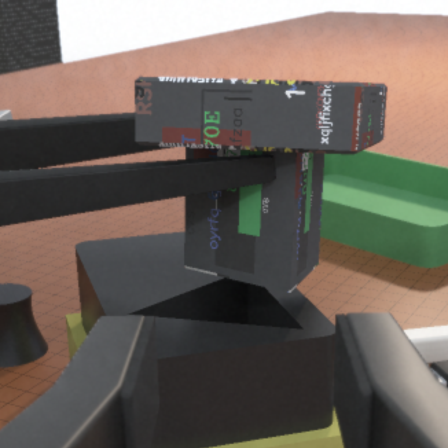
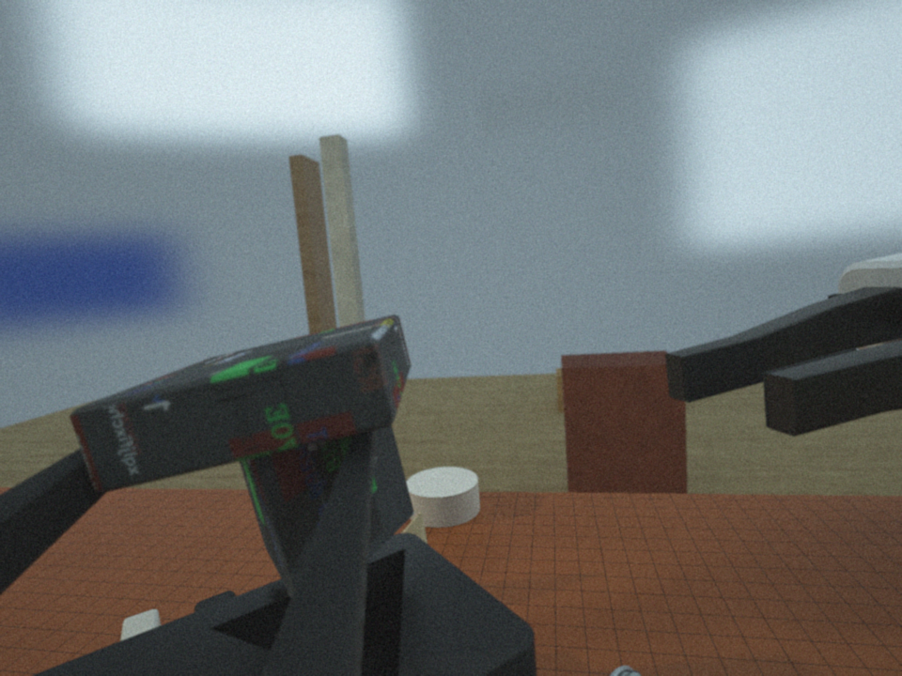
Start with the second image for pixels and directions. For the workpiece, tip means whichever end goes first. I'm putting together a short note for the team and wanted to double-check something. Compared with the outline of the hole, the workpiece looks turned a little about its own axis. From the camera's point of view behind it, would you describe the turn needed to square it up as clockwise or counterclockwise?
Counterclockwise

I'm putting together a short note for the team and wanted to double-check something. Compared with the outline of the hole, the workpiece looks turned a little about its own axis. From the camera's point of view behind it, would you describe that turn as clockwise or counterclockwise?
Clockwise

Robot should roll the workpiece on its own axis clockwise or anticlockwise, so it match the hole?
anticlockwise

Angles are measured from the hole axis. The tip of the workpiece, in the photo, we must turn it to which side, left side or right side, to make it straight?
left

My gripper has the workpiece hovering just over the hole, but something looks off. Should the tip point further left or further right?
Further left.

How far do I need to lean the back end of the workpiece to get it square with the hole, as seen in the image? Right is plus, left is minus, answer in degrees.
8.4°

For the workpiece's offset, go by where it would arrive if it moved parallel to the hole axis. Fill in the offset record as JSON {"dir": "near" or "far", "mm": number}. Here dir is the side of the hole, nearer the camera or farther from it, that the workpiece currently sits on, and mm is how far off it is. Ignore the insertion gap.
{"dir": "far", "mm": 11}
